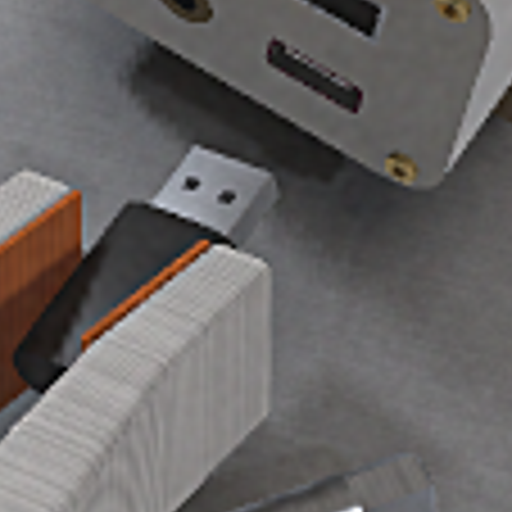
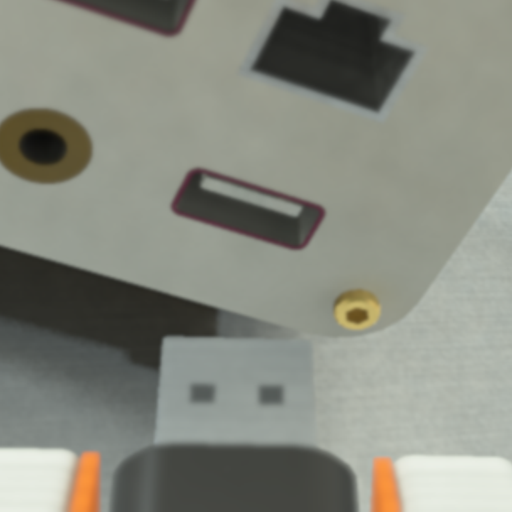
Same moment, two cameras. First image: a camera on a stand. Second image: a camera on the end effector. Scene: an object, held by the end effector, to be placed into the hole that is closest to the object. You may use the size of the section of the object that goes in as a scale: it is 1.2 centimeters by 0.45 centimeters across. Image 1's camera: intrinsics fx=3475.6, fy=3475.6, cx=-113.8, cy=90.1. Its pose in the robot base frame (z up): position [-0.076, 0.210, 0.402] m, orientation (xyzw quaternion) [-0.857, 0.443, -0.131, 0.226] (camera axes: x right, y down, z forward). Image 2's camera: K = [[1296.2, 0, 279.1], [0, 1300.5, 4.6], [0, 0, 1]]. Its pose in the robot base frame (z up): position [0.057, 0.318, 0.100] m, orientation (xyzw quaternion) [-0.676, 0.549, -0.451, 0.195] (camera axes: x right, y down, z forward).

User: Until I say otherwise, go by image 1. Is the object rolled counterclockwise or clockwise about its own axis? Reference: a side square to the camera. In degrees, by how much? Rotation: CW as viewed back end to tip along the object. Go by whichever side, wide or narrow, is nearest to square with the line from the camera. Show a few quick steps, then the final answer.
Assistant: Across its tip, its midline runs from [197, 154] to [277, 184]
Square to the camera, that would run from [198, 140] to [276, 198]
So it's rolled about 32° counterclockwise
=> 32° counterclockwise
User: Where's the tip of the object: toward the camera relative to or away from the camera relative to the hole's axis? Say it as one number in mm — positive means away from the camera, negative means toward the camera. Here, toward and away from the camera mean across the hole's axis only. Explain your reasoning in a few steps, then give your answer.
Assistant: Image 1: tip at [237, 169], hole at [314, 76]
Image 2: tip at [237, 355], hole at [248, 209]
Let g be the gap along the axis, d the offset away from image 1's camera, and s the offset to the right in image 1
s ≈ -0.7 mm
In image 1 it looks 15.1 mm out along the axis: 0.87 g + 0.5 d = 15.1
In image 2 it looks -0.8 mm across the axis (right is positive): -0.55 d + 0.83 s = -0.8
Solving: g = 17.1 mm, d = 0.4 mm
=> 0.4
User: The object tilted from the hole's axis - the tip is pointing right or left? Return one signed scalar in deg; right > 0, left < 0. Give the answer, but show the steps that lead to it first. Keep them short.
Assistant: Tip at [237, 169]
10 mm back along its center line: [194, 226]
If it were straight, that would be at [194, 226]
The difference has a component of 0.0 px left
At about 8.1 px/mm, that's 0.0 / 8.1 = 0.0 mm
Its back end leans asin(0.0 / 10) = 0° that way
=> 0
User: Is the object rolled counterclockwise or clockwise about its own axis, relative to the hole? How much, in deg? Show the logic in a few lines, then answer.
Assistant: Across its tip, its midline runs from [197, 154] to [277, 184]
Matched to the hole, that would run from [197, 145] to [278, 194]
So it's rolled about 21° counterclockwise
=> 21° counterclockwise
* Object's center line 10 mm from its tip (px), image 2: [235, 460]
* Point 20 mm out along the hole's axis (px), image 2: [246, 384]
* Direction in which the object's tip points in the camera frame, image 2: [-0.01, -0.57, 0.82]
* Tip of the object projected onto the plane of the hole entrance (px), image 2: [240, 208]
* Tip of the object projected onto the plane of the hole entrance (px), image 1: [309, 73]
